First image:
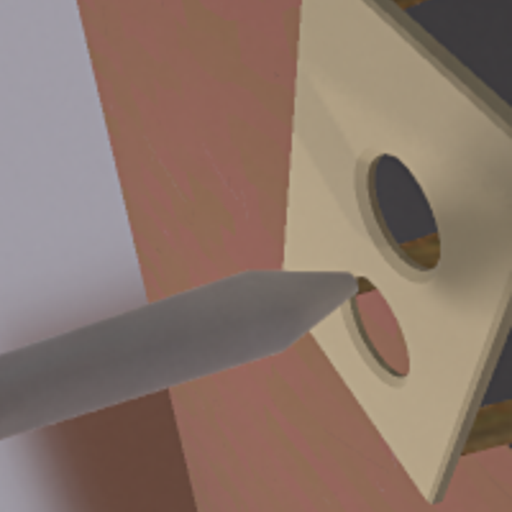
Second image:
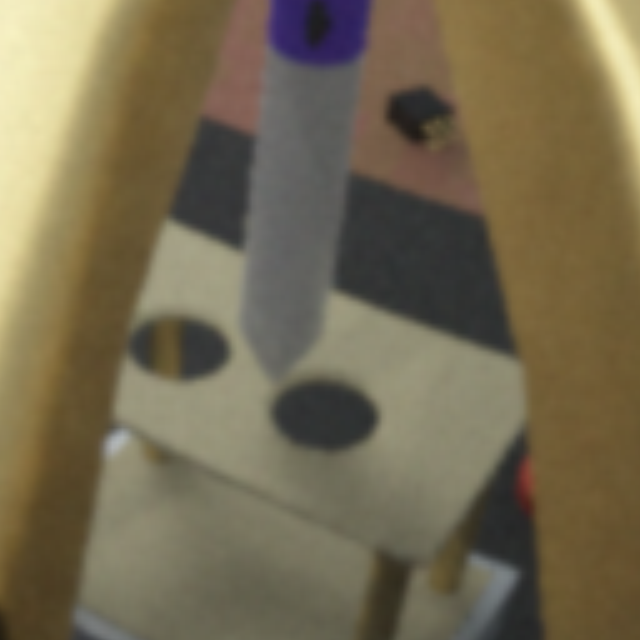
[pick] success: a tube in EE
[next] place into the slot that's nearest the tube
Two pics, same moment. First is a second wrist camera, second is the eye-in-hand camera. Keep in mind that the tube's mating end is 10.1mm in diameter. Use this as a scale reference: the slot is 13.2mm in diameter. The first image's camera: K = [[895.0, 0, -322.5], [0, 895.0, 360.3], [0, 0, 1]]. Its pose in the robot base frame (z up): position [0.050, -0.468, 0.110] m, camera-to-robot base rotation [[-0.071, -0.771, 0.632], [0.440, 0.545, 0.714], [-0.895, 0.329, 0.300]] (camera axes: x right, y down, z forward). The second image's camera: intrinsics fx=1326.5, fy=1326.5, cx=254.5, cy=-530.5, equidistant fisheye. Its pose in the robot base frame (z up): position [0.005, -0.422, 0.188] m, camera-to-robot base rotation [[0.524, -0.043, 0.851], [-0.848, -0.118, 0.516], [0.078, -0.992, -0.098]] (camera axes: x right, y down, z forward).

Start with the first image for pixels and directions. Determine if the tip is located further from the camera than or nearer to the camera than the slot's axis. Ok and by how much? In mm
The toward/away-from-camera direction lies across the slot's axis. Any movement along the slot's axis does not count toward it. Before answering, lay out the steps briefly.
The first image: tip at [351, 282], slot at [394, 215]
The second image: tip at [274, 374], slot at [326, 409]
Let g be the gap along the axis, d the offset away from the first image's camera, and s the offset downward in the first image
s ≈ 5.4 mm
In the first image it looks 5.7 mm out along the axis: 0.93 g + 0.36 d - 0.01 s = 5.7
In the second image it looks -6.7 mm across the axis (right is positive): -0.54 d - 0.84 s = -6.7
Solving: g = 4.6 mm, d = 4.0 mm
Answer: 4.0 mm further
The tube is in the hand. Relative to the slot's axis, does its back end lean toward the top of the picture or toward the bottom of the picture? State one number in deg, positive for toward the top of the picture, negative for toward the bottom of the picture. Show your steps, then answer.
Tip at [351, 282]
30 mm back along its center line: [75, 372]
If it were straight, that would be at [74, 370]
The difference has a component of 2.2 px toward the bottom of the picture
At about 8.37 px/mm, that's 2.2 / 8.37 = 0.3 mm
Its back end leans asin(0.3 / 30) = 1° that way, so its tip points toward the top of the picture
Answer: -1
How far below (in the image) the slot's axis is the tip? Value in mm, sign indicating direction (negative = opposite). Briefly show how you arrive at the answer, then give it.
Tip at [351, 282], slot at [394, 215]
Gap along the axis ≈ 4.6 mm
Pushed straight in, it lands at [398, 267]
Its miss has a component of 50.9 px toward the bottom of the picture
Scale that way ≈ 9.38 px/mm
Offset = 50.9 / 9.38 = 5.4 mm
Answer: 5.4
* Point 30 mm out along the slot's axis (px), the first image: [101, 313]
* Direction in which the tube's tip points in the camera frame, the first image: [0.90, -0.34, -0.28]
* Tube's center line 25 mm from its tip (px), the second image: [294, 223]
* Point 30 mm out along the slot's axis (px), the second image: [354, 228]
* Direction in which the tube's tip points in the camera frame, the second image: [-0.08, 0.99, 0.12]
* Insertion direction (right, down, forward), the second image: [-0.08, 0.99, 0.10]
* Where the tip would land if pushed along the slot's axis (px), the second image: [271, 400]
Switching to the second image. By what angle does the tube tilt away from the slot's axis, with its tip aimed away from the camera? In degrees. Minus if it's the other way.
1
